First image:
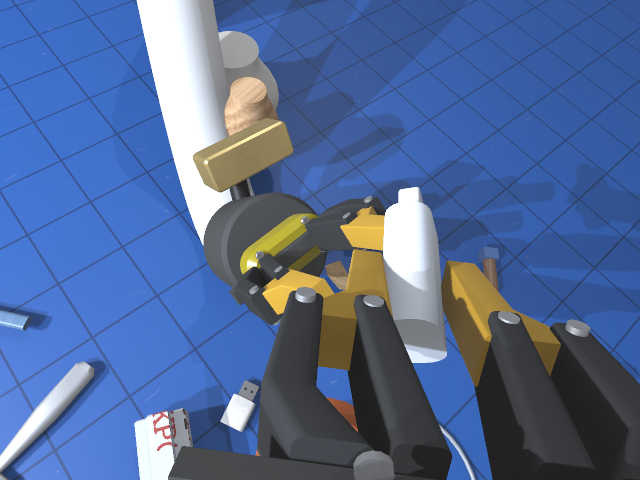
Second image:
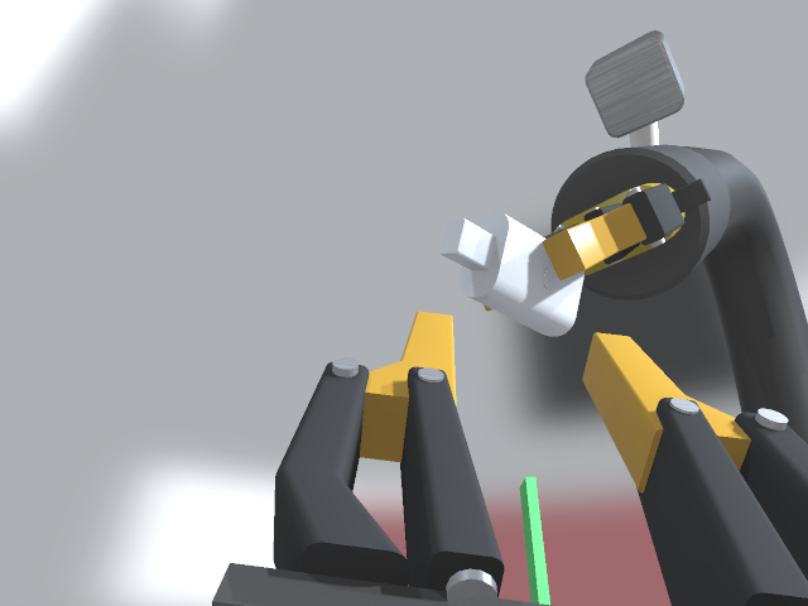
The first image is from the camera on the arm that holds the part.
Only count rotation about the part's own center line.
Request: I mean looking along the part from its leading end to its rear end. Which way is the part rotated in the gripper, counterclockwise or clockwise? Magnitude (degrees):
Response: clockwise, 23.0°
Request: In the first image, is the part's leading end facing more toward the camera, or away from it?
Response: away
